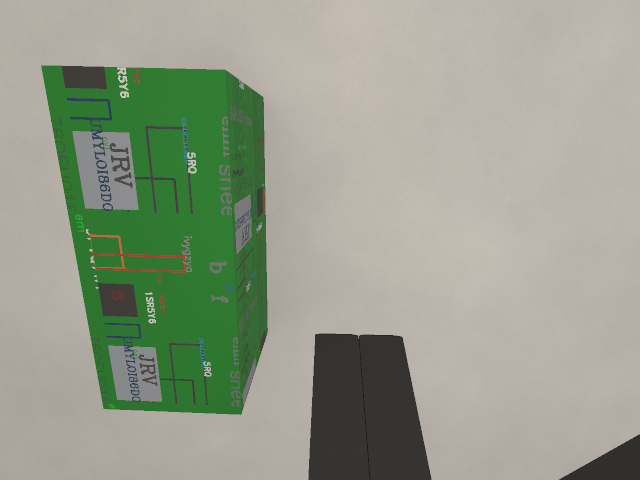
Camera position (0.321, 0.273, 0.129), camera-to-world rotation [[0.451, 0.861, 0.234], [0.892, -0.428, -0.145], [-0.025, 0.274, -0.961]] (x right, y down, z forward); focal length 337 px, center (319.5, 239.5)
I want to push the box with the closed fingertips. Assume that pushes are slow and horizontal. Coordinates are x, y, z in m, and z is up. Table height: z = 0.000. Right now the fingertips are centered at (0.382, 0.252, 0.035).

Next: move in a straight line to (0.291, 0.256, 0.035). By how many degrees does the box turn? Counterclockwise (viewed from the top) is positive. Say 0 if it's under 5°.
16
